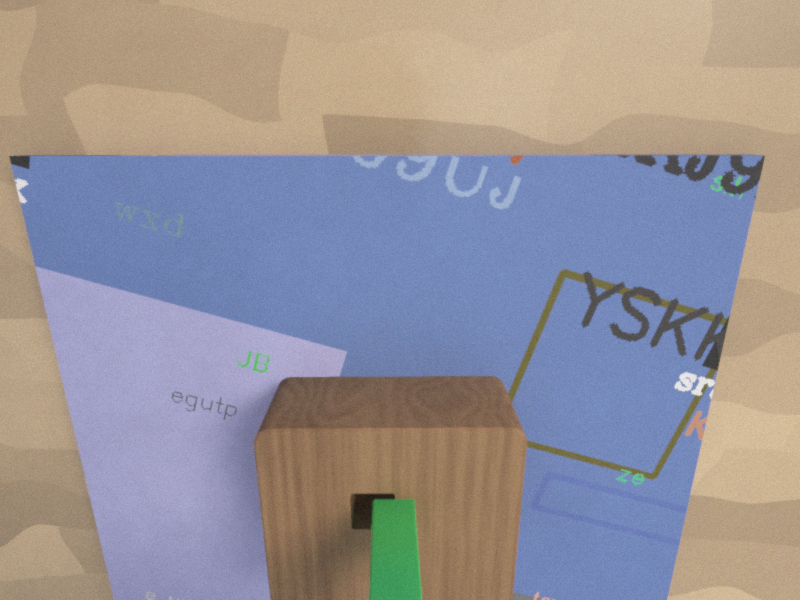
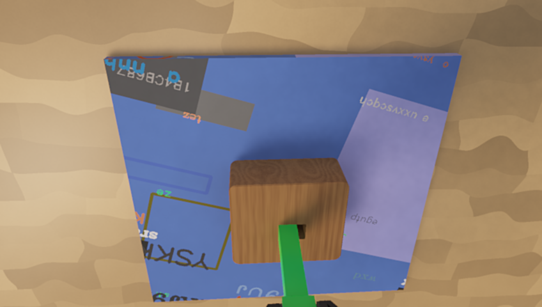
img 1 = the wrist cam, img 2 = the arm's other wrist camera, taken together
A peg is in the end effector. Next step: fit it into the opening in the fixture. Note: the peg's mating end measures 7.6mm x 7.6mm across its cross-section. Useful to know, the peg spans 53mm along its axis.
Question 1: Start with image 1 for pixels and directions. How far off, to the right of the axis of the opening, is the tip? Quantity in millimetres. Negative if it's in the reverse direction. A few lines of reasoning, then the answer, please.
Tip at [393, 515], opening at [372, 511]
Gap along the axis ≈ 0.2 mm
Pushed straight in, it lands at [393, 514]
Its miss has a component of 20.8 px to the right
Scale that way ≈ 5.43 px/mm
Offset = 20.8 / 5.43 = 3.8 mm
Final answer: 3.8
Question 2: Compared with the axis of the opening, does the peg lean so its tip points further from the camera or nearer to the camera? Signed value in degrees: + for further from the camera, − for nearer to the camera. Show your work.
If it were straight, the peg would be seen about 42° from end-on
It's seen about 41° from end-on
Its back end leans 42 - 41 = 1° nearer to the camera, so its tip points further from the camera
Final answer: 1
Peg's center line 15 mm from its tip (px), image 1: [395, 583]
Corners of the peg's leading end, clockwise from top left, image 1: [372, 498], [414, 498], [414, 532], [373, 533]
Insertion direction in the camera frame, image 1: [-0.01, -0.32, 0.95]
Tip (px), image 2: [287, 231]
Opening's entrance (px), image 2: [296, 232]
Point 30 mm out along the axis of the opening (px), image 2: [306, 288]
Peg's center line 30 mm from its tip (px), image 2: [295, 289]
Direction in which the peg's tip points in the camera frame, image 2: [-0.05, -0.49, 0.87]
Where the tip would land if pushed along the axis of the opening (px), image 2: [287, 231]
